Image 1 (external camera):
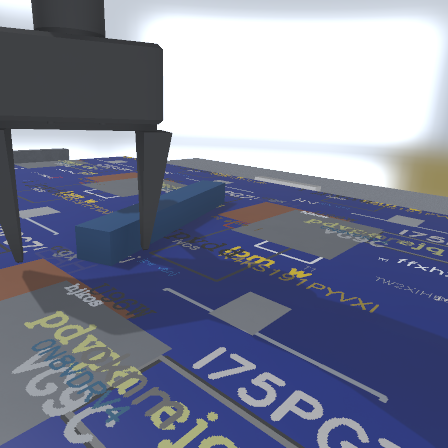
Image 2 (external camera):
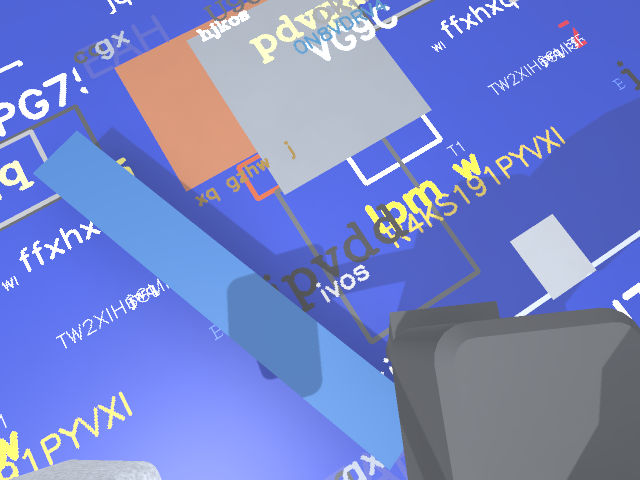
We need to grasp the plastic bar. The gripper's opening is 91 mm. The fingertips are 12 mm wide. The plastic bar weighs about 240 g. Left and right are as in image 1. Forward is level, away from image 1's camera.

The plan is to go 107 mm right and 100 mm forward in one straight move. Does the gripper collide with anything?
Yes.
